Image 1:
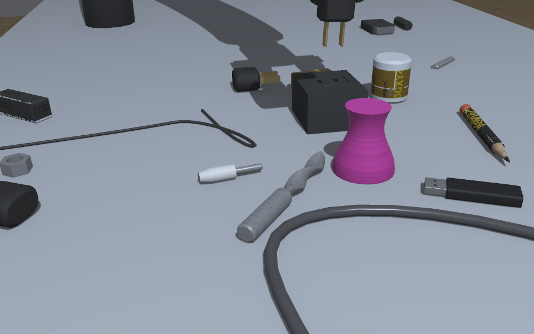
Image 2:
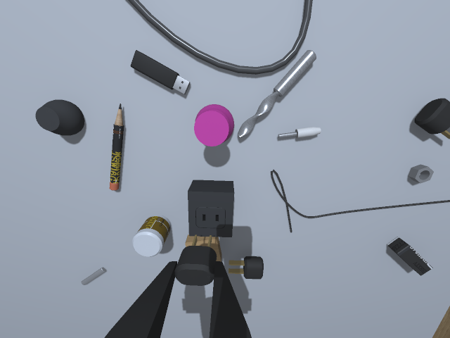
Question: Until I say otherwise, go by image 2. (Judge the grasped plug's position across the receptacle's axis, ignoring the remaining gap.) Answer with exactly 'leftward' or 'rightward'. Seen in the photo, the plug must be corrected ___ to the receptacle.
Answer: rightward
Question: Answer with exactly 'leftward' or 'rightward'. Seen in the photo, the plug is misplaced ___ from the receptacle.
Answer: leftward
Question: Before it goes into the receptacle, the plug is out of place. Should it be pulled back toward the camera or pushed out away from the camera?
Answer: Pulled back
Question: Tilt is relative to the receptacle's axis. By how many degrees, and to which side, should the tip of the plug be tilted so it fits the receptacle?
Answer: 2° to the left
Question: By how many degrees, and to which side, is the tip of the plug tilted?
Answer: 2° to the right
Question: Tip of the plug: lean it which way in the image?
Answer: Left
